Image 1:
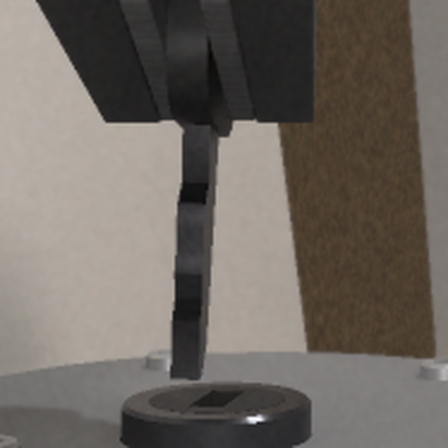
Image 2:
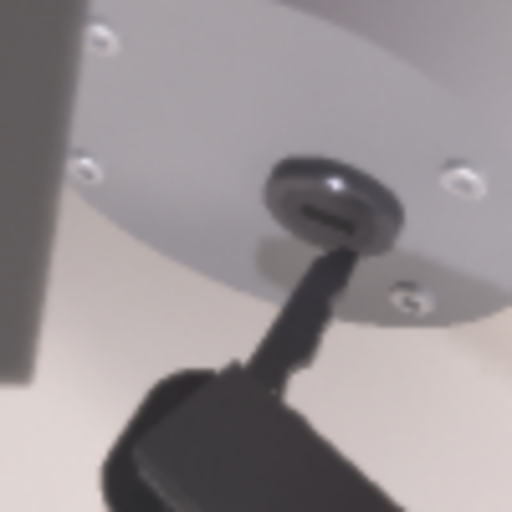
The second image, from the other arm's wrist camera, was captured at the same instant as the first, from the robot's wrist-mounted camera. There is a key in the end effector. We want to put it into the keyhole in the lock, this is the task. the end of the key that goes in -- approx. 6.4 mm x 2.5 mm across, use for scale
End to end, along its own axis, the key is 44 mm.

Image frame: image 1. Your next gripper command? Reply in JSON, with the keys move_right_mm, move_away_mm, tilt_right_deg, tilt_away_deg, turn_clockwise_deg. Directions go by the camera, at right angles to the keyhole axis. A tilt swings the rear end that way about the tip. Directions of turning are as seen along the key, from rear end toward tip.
{"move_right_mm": 2.8, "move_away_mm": 3.5, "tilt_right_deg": -3, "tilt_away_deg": -8, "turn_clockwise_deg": 10}
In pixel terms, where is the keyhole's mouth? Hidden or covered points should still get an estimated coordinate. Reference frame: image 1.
(217, 399)
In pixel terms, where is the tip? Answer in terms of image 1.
(185, 379)
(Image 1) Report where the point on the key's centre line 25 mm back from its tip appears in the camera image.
(203, 98)
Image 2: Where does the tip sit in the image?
(351, 254)
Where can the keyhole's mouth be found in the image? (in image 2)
(328, 218)
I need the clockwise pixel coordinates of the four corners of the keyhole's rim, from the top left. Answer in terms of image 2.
(302, 202), (357, 223), (353, 235), (299, 213)
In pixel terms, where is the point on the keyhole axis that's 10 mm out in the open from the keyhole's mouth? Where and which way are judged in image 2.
(298, 287)
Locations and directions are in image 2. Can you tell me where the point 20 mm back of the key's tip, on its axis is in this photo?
(268, 382)
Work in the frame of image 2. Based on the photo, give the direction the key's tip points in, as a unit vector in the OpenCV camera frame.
[0.54, -0.76, 0.36]
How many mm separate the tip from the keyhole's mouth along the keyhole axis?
2.5 mm
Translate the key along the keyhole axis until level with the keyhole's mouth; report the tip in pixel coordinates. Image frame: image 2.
(358, 237)
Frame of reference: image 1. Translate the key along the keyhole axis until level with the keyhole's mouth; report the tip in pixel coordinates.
(185, 408)
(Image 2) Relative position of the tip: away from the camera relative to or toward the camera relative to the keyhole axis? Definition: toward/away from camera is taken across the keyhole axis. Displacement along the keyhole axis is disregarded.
Away
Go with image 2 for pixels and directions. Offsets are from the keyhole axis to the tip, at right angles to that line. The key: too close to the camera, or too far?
Too far
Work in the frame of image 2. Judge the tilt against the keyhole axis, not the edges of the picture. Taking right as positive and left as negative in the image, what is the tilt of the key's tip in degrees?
9°
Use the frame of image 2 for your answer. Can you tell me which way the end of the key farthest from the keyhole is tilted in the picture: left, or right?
Left
